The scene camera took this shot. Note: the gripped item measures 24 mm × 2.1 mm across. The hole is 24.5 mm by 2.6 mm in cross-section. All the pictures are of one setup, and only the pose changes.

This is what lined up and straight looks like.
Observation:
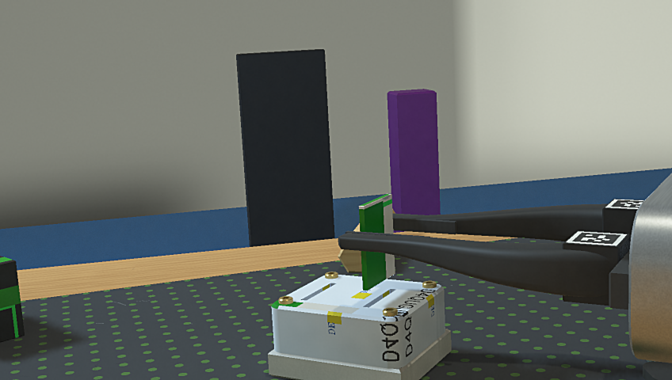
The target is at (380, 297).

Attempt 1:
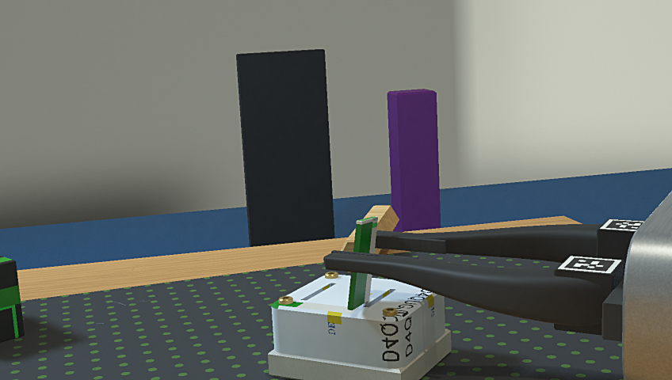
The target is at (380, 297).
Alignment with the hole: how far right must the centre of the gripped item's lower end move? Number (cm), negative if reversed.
0.81

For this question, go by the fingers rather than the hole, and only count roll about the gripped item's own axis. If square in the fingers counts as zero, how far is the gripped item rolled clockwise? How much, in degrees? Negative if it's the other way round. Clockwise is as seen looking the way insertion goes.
-11.5

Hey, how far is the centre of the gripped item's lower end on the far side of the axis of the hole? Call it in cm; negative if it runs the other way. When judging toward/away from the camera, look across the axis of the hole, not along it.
-1.44

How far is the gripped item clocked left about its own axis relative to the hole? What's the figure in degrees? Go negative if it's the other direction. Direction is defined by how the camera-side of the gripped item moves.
-12.0

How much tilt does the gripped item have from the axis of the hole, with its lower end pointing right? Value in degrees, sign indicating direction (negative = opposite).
-8.6

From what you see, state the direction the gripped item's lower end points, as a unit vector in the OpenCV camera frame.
[-0.10, 0.99, 0.07]

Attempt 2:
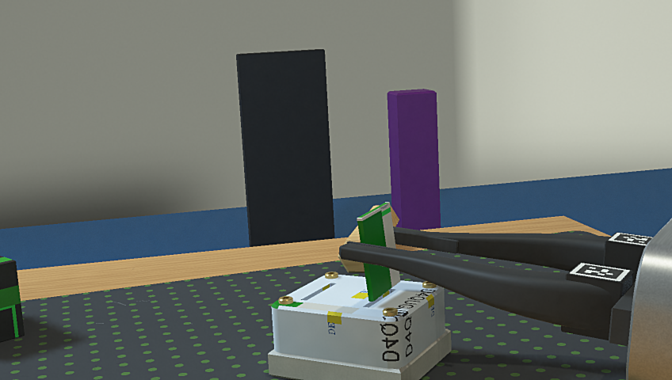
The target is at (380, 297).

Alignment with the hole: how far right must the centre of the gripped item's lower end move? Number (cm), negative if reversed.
-0.20

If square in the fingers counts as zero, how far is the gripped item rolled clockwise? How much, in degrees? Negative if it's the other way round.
0.4

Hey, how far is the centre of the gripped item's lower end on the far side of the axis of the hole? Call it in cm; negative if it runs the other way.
-0.11

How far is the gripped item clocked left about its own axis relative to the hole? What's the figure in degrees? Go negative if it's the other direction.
0.0

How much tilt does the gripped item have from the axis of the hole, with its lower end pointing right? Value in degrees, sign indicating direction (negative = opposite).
5.2

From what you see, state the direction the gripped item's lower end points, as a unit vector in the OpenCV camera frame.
[0.14, 0.97, 0.18]

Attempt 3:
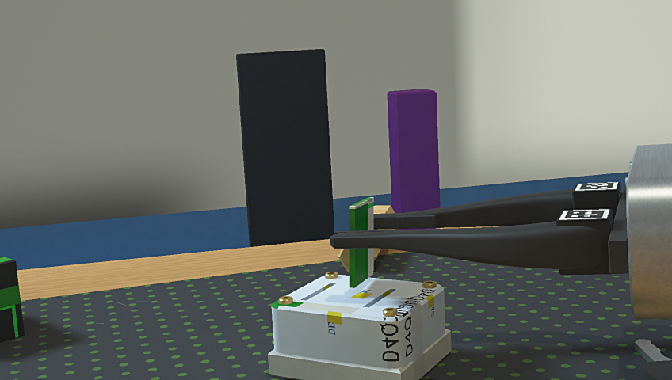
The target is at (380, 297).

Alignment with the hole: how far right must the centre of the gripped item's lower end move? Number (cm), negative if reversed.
0.68

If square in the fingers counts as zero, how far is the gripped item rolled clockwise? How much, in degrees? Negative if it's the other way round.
0.0

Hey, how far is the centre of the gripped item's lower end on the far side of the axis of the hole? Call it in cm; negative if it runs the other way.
1.44

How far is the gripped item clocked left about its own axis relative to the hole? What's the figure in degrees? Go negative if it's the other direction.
-8.8

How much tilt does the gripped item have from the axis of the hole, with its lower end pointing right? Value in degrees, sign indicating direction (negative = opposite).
-2.9

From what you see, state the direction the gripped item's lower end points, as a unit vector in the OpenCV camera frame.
[0.00, 0.99, 0.14]

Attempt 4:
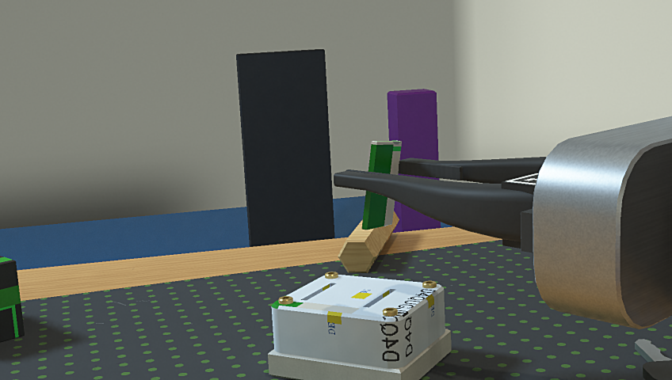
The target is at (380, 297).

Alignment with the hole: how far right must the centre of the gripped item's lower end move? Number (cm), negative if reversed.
-0.01

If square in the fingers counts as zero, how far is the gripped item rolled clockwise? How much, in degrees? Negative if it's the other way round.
-20.8

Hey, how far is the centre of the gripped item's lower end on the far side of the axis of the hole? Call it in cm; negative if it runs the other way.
-0.55

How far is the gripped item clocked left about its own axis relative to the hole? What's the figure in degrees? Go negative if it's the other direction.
-2.5

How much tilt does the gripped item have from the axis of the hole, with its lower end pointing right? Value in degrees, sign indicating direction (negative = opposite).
-9.0

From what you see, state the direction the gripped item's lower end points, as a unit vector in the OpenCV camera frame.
[-0.11, 0.99, 0.11]

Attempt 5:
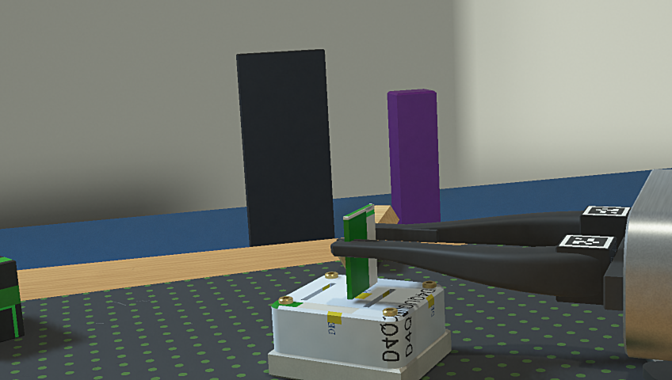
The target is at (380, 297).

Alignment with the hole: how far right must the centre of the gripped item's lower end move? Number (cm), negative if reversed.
0.65

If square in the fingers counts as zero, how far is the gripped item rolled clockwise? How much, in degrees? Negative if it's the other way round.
2.6

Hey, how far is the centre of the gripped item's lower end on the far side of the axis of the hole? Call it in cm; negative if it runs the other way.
0.52

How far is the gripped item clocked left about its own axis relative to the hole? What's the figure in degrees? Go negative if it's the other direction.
-2.4

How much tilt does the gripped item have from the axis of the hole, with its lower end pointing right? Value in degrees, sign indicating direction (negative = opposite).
-0.1

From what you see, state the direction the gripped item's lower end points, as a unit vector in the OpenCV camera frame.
[0.05, 0.98, 0.18]

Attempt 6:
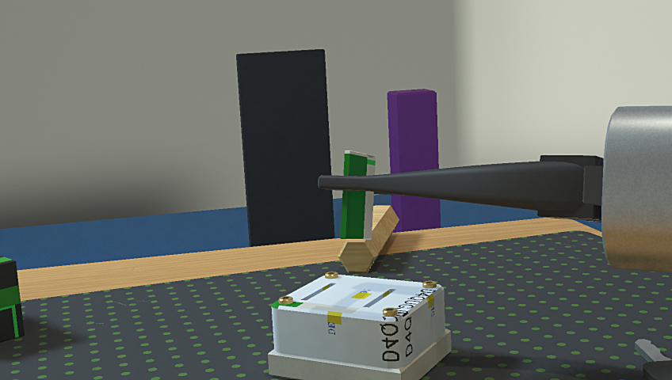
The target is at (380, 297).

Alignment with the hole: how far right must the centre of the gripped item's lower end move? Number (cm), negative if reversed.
0.79

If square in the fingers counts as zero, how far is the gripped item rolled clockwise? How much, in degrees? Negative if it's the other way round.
-4.6

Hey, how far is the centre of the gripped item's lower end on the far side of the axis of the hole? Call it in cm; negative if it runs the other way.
-0.60

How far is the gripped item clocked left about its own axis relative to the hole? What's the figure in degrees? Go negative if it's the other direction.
-3.1

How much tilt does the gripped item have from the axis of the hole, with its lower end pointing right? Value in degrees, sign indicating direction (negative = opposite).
-5.5

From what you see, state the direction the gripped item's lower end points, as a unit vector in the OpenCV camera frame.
[-0.05, 1.00, -0.03]
